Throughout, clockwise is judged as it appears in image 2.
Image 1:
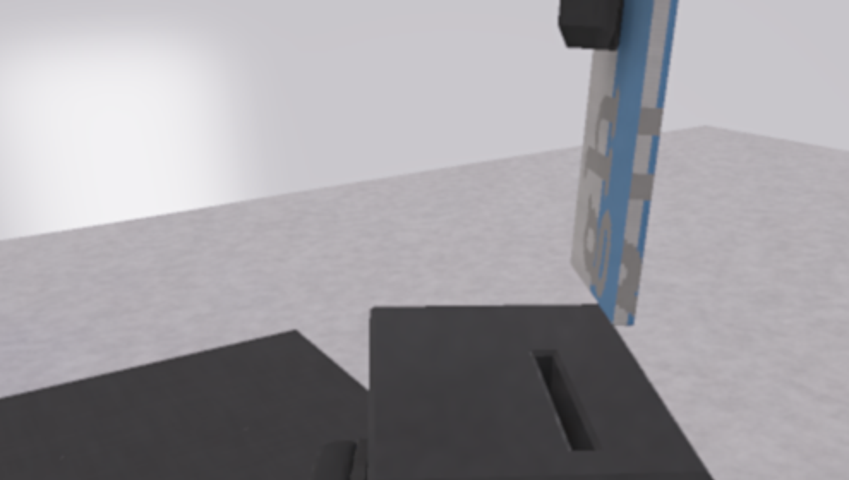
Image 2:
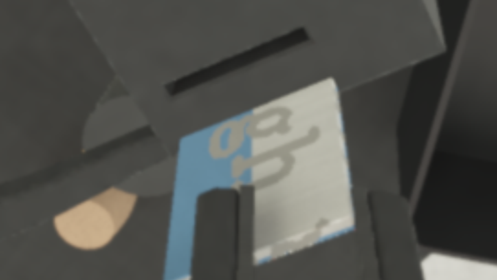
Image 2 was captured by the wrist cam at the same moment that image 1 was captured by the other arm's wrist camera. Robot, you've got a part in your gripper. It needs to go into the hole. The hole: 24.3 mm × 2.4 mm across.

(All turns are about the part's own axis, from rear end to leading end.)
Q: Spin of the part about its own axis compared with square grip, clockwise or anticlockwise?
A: anticlockwise

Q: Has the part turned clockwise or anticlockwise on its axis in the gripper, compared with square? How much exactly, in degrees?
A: anticlockwise, 27 degrees
